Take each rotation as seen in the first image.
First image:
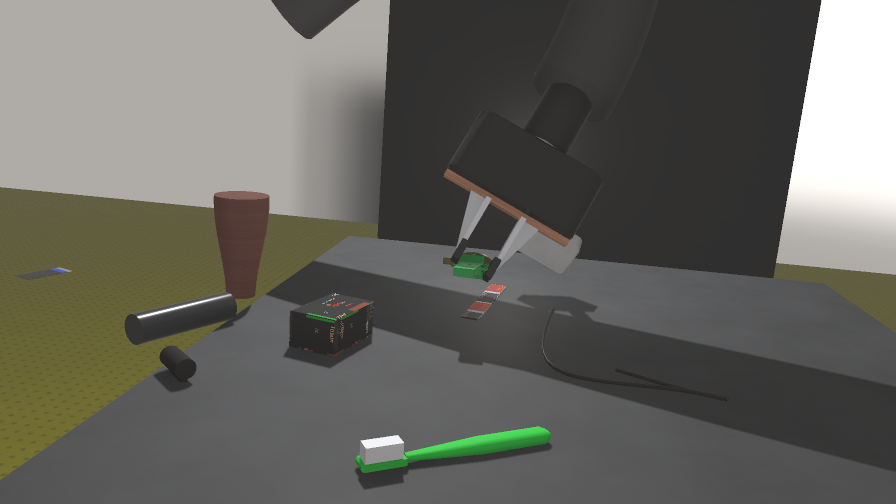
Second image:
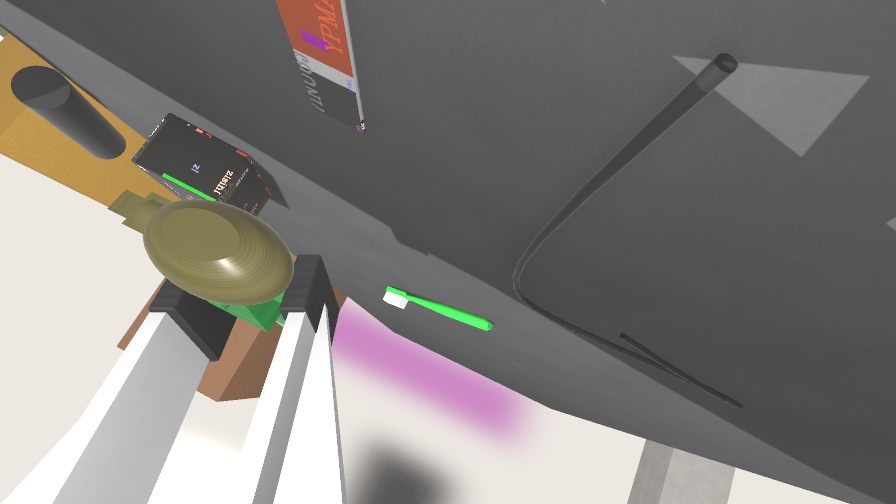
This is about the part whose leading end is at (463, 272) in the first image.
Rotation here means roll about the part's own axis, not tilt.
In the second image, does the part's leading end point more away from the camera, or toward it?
Away

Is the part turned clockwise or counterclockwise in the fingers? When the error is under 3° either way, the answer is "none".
Counterclockwise

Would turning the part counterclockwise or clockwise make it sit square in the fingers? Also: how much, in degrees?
25° clockwise
